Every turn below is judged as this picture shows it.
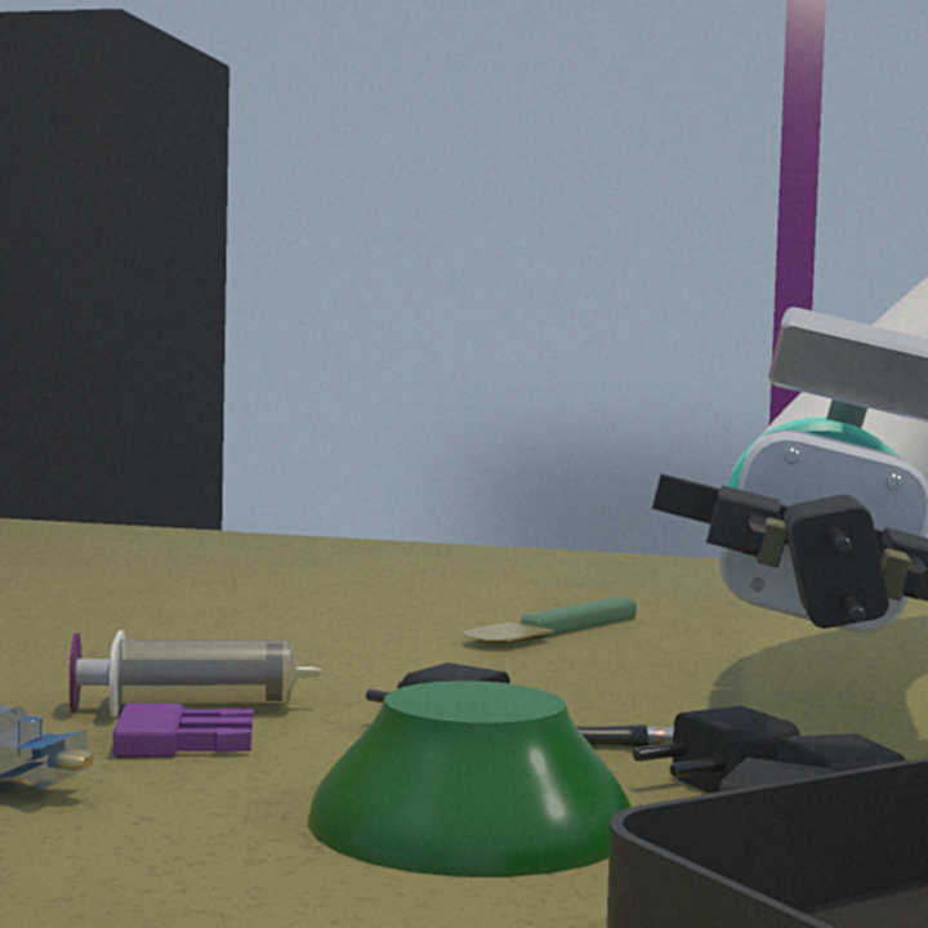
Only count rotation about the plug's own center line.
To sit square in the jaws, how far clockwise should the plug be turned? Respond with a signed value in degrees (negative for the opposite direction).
+26

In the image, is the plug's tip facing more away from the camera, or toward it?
toward

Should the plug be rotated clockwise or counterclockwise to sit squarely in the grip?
clockwise
